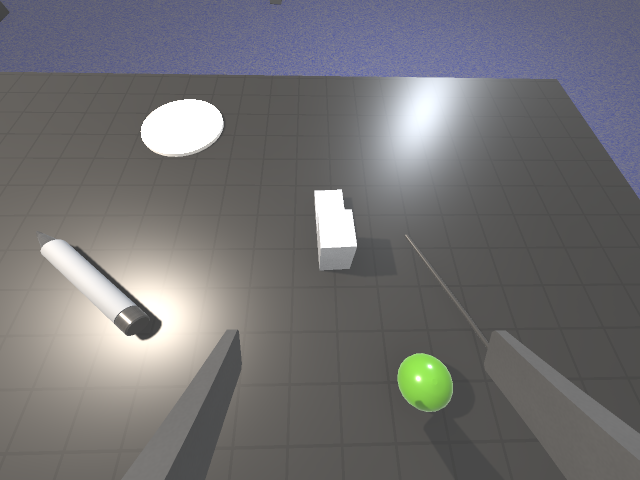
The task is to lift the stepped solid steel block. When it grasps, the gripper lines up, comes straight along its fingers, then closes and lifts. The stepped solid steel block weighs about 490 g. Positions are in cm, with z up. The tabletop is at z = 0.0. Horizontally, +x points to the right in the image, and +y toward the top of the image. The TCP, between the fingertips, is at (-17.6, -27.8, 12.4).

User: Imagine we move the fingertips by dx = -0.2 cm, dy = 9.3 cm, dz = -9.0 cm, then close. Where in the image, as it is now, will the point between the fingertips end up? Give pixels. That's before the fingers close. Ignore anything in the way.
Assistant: (335, 237)

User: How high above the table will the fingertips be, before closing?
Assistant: 3.5 cm

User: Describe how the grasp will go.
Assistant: It's held firmly, and lifts cleanly.

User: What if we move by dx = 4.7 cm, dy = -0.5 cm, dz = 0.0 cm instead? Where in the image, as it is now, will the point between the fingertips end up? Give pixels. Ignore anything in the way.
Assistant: (493, 362)

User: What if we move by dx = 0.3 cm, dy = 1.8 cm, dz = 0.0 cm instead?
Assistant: (369, 300)

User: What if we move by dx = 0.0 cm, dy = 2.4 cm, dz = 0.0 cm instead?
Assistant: (360, 286)

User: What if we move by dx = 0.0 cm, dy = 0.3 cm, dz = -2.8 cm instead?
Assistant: (354, 346)
